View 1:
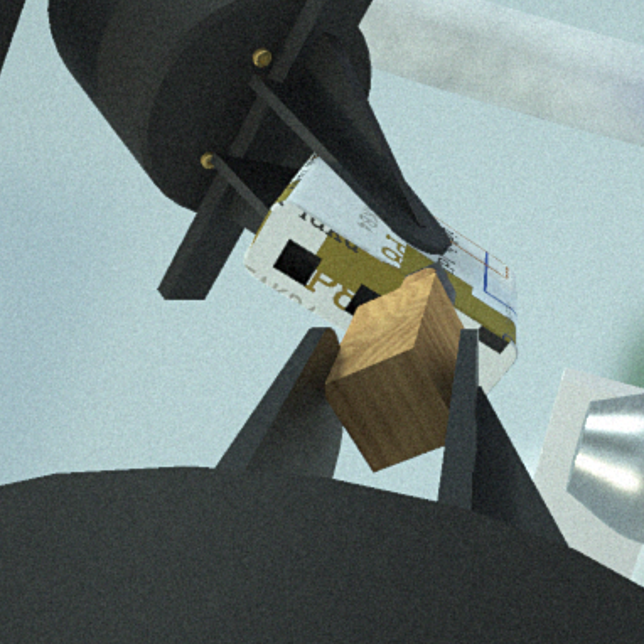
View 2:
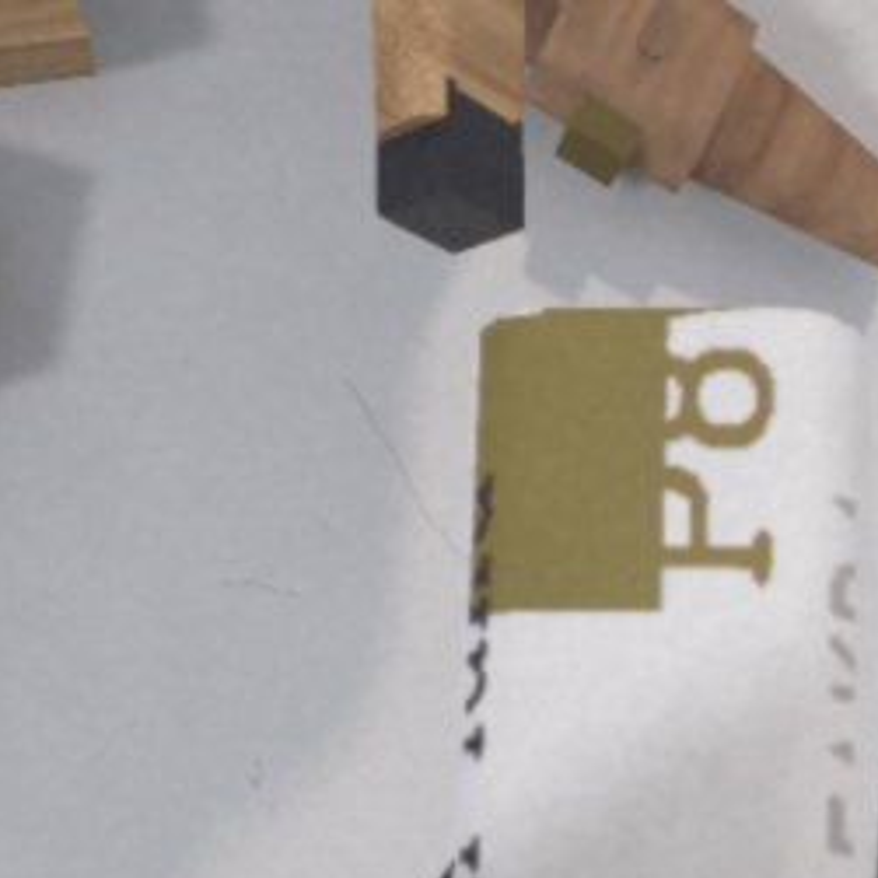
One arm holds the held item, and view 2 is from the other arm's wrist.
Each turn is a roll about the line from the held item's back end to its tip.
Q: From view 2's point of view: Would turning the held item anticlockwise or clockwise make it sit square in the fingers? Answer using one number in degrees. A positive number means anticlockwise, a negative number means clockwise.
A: 25
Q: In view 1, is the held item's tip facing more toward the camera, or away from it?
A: Away
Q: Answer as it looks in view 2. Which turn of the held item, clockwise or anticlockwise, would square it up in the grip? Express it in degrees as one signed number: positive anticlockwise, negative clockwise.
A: 25
